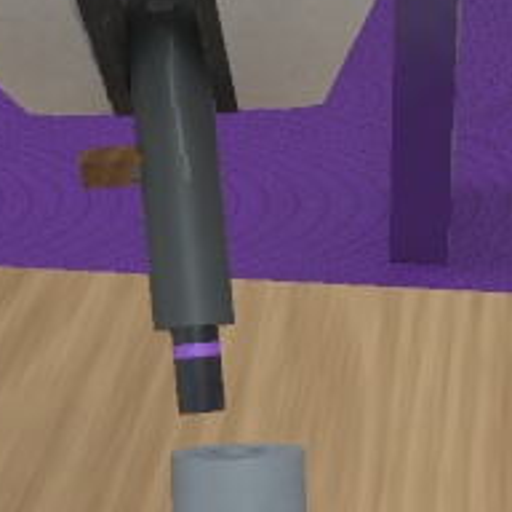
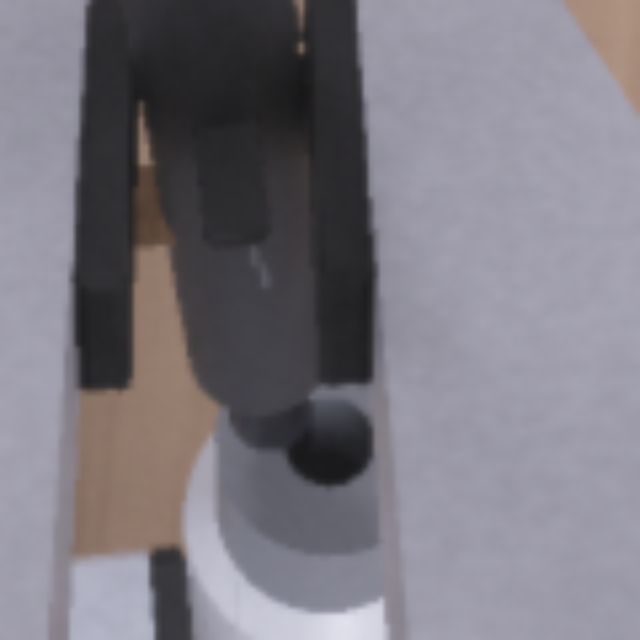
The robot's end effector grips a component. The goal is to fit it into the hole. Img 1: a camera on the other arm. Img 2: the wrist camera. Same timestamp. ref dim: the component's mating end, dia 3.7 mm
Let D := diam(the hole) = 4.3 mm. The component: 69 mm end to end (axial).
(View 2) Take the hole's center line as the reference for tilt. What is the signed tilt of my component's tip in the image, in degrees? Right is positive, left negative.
4°

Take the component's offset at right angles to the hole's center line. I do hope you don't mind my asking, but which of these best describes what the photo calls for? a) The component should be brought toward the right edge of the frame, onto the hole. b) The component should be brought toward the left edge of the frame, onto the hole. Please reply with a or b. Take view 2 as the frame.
a

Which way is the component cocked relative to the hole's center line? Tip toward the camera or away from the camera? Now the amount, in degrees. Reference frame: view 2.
toward, 3°

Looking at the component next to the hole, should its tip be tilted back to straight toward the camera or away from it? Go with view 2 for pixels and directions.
Its tip should be tilted back away from the camera.
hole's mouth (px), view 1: (237, 450)
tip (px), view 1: (202, 412)
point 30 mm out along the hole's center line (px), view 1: (226, 64)
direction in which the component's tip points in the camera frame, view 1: [0.10, 0.99, -0.05]
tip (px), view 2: (270, 414)
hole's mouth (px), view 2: (329, 441)
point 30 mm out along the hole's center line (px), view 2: (346, 142)
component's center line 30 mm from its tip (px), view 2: (218, 61)
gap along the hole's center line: 3 mm
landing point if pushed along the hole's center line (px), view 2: (270, 439)
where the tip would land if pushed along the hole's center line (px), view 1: (203, 451)

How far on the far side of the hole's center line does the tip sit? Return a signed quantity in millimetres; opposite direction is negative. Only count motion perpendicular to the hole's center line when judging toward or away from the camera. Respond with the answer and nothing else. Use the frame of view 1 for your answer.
0

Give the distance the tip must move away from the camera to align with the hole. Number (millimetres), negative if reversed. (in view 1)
0

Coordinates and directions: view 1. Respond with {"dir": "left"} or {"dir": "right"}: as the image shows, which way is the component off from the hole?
{"dir": "left"}

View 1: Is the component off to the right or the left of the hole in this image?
The left

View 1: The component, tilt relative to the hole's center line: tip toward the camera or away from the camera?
toward
